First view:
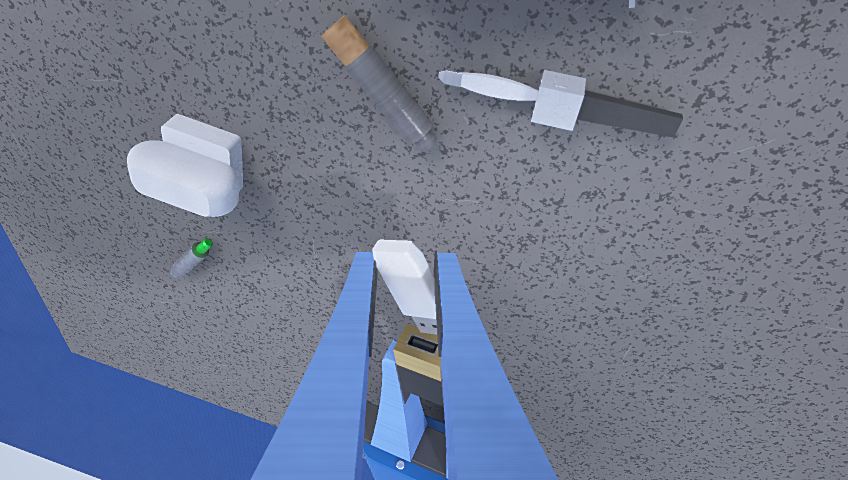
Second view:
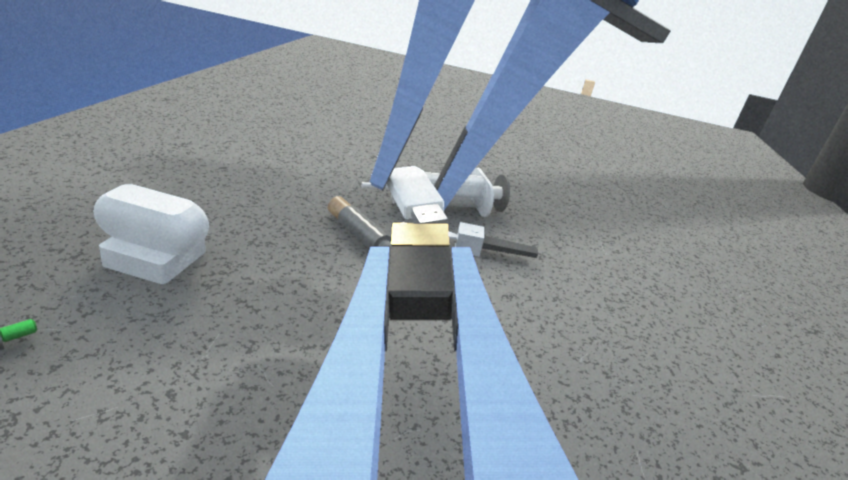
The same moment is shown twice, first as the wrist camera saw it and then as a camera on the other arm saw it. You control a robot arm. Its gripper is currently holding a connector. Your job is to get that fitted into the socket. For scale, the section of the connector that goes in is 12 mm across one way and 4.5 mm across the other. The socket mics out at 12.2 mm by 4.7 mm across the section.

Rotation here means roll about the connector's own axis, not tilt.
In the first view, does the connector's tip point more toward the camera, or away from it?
Away
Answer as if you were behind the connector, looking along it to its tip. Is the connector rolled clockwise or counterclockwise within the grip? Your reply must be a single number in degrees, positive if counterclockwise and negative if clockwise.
-26
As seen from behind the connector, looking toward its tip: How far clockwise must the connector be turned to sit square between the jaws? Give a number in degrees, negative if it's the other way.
-26
